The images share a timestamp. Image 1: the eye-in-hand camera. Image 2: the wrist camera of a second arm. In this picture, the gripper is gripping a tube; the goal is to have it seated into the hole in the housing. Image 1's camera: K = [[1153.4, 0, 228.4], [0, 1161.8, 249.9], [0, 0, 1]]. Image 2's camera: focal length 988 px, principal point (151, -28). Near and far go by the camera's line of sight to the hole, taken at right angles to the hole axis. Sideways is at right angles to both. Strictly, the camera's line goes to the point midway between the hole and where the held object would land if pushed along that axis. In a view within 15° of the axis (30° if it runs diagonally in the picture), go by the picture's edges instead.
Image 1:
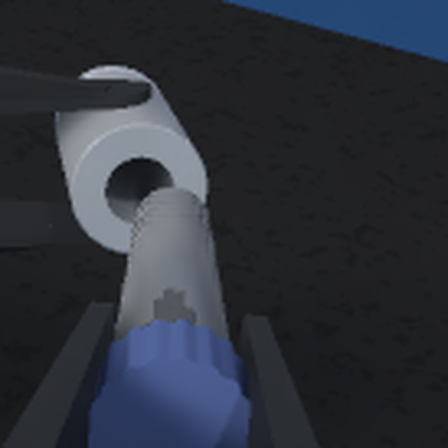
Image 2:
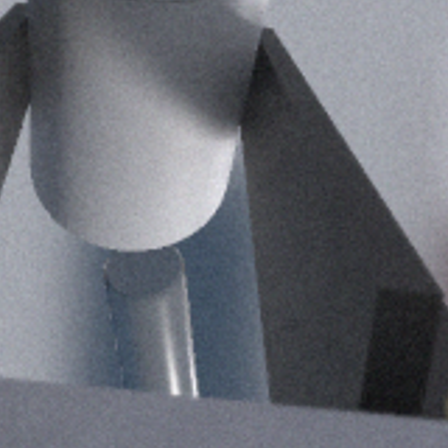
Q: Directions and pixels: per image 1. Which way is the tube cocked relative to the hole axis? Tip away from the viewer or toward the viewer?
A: away

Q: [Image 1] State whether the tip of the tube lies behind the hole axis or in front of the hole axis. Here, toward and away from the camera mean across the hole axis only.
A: in front

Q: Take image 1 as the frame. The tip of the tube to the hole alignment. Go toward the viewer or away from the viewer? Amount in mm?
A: 2.8 mm away
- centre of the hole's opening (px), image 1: (140, 191)
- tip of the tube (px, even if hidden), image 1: (172, 223)
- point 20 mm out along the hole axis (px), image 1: (156, 230)
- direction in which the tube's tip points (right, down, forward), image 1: [-0.05, -0.22, 0.97]
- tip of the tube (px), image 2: (143, 265)
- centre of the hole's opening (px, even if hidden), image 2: (129, 164)
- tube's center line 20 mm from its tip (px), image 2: (155, 347)
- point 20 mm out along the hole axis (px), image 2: (121, 248)
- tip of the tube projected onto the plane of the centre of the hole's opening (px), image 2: (158, 154)
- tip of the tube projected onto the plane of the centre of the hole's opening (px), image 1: (148, 171)

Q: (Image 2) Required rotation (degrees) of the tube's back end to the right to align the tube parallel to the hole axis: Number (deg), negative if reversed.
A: -10
